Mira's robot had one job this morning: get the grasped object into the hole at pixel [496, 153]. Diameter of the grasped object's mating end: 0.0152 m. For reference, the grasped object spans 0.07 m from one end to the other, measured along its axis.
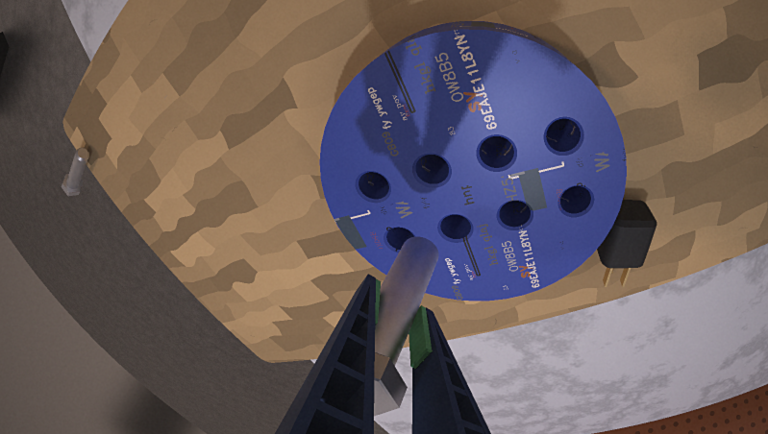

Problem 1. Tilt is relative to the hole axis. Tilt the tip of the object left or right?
Left
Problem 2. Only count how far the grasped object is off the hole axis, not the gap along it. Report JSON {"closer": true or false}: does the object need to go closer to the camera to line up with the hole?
{"closer": true}
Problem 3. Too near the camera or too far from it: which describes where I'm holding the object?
Too far from it.
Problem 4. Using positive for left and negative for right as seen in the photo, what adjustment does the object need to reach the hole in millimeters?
-27.3 mm
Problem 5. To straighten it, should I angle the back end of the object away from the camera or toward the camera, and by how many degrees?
Away from the camera, 4.1 degrees
